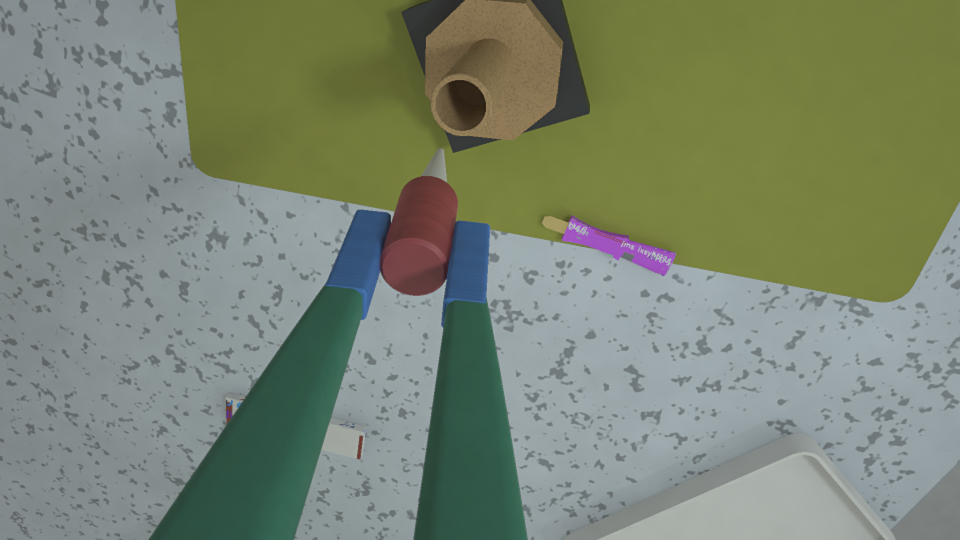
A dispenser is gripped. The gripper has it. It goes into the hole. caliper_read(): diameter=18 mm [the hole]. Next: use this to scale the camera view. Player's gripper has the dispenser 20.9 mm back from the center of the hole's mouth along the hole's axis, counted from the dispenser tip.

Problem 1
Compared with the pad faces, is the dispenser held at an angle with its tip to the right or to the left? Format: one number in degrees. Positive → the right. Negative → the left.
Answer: 0
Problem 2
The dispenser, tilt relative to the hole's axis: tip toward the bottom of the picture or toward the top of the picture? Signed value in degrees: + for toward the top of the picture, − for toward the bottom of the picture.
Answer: +4
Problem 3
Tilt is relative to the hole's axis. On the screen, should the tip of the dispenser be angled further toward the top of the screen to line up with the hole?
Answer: No
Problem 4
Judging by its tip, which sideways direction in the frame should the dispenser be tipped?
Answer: Right
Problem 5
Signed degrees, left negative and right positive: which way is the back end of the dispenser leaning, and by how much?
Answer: +6°
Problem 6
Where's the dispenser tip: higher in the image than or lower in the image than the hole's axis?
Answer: Lower
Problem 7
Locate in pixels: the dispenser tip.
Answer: (440,151)
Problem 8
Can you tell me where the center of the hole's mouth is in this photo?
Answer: (460,105)
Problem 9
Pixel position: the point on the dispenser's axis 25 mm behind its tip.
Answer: (432,184)
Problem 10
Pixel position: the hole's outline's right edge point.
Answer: (486,106)
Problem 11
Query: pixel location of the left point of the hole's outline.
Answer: (435,104)
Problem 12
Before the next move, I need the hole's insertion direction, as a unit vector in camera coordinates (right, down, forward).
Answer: [0.15, -0.48, 0.86]
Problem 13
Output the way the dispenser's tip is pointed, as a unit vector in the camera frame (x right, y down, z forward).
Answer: [0.04, -0.55, 0.83]
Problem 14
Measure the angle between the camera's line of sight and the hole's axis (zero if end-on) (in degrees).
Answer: 18
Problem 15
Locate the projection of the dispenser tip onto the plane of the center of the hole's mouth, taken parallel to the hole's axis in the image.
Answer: (452,132)
